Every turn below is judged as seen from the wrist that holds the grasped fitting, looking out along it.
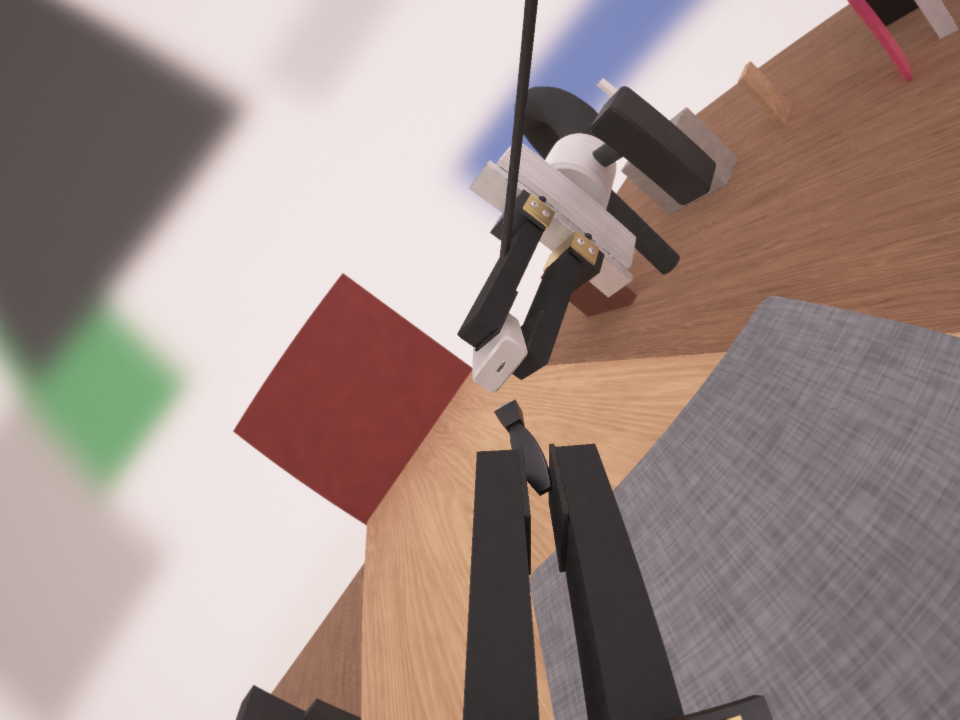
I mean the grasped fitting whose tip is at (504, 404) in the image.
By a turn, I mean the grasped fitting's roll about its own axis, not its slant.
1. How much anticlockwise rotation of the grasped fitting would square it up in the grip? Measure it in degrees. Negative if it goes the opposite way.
-25

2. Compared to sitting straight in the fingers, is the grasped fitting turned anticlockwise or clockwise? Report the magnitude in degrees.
25° anticlockwise
